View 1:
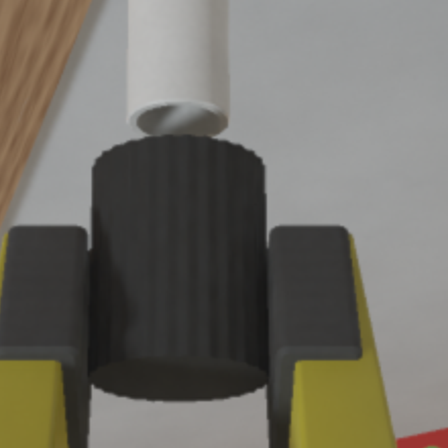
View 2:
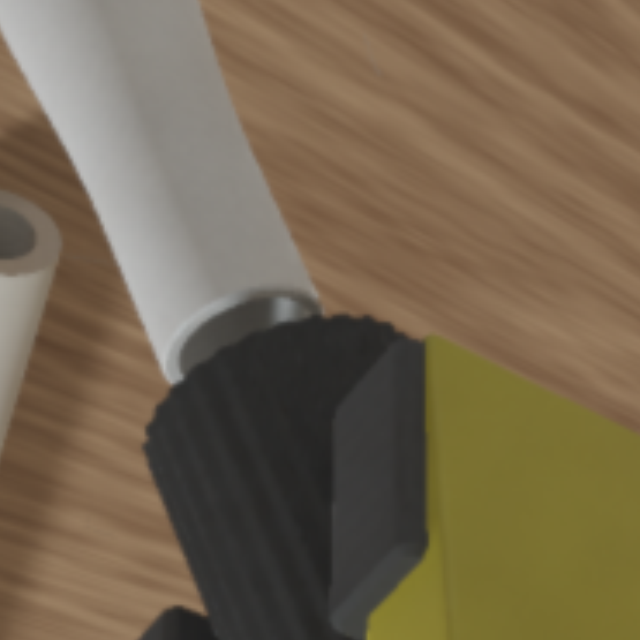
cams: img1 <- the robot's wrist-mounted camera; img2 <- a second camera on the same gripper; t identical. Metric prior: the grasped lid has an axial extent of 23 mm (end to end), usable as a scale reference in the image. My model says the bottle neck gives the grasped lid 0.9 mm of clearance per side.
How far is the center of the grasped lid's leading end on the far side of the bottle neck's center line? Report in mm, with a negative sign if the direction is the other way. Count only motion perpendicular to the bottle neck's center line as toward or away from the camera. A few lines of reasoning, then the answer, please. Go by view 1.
View 1: leading end at (178, 169), bottle neck at (178, 122)
View 2: leading end at (281, 406), bottle neck at (244, 343)
Let g be the gap along the axis, d the offset away from view 1's camera, and s the offset to the right in view 1
s ≈ 0.1 mm
In view 1 it looks 5.0 mm out along the axis: 0.91 g + 0.42 d = 5.0
In view 2 it looks 0.5 mm across the axis (right is positive): 0.69 d + 0.72 s = 0.5
Solving: g = 5.2 mm, d = 0.6 mm
Final answer: +0.6
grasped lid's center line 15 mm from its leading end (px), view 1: (178, 303)
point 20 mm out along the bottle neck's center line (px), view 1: (178, 299)
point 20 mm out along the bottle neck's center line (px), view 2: (355, 597)
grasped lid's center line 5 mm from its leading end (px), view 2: (308, 468)
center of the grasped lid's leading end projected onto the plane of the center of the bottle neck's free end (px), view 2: (253, 343)
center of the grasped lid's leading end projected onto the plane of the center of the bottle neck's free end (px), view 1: (178, 125)

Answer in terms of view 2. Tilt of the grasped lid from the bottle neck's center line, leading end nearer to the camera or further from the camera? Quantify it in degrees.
0 degrees
